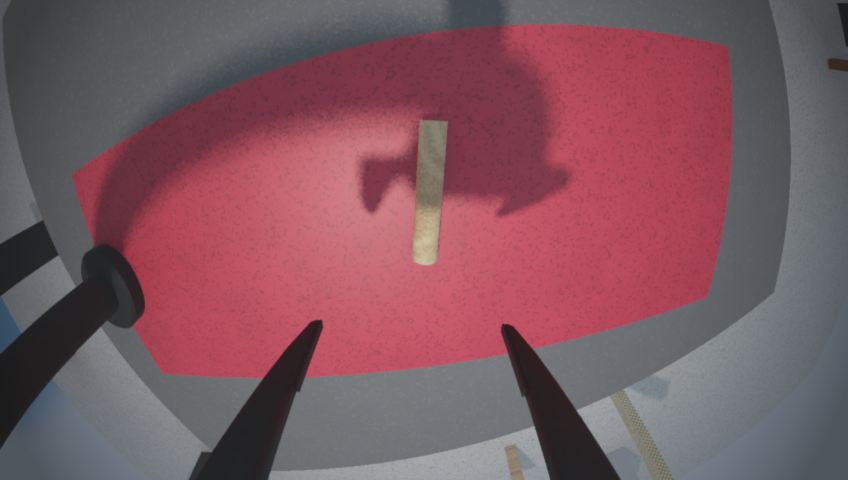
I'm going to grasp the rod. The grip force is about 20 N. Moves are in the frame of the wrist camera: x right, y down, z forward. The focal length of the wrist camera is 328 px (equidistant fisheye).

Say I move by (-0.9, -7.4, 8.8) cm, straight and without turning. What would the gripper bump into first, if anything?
The table

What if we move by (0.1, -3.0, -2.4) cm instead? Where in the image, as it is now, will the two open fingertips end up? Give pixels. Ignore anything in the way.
(302, 254) and (522, 259)

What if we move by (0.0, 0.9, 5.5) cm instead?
(351, 315) and (479, 318)

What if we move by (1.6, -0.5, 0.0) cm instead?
(358, 313) and (536, 314)

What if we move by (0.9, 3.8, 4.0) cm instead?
(363, 371) and (497, 372)

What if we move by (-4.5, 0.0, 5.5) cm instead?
(280, 297) and (402, 303)

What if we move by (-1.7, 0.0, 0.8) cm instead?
(292, 317) and (459, 324)

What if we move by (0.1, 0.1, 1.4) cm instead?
(334, 317) and (496, 321)

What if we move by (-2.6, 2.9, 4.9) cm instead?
(308, 348) and (434, 354)
